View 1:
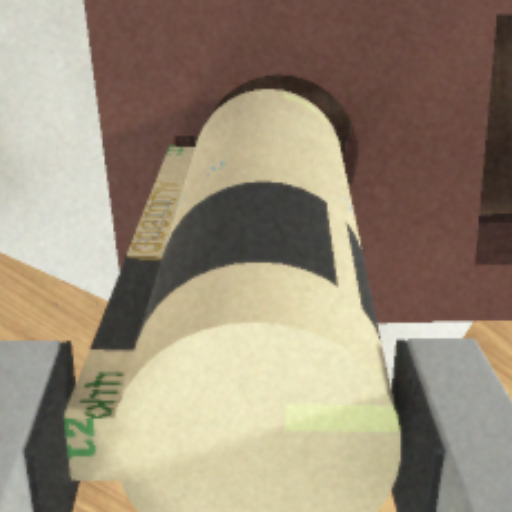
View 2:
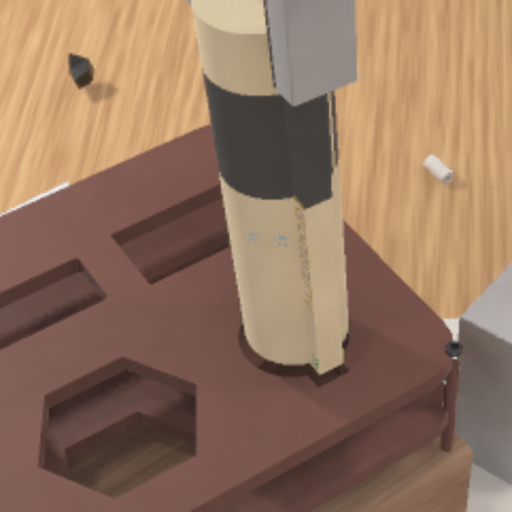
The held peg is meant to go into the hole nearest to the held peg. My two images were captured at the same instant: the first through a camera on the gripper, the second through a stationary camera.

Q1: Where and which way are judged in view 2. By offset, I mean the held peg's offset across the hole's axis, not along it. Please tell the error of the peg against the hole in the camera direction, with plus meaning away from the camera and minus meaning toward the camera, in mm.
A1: -2.2 mm

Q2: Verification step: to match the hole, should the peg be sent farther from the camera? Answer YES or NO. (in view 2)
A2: YES

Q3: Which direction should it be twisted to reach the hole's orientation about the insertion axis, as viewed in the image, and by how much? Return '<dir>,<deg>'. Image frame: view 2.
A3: counterclockwise,3

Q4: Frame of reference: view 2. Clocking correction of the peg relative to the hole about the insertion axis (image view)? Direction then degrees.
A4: CCW 3 deg

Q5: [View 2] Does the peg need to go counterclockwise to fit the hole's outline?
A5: Yes

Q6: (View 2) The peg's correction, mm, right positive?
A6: -1.3 mm

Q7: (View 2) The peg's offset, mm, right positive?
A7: 1.3 mm
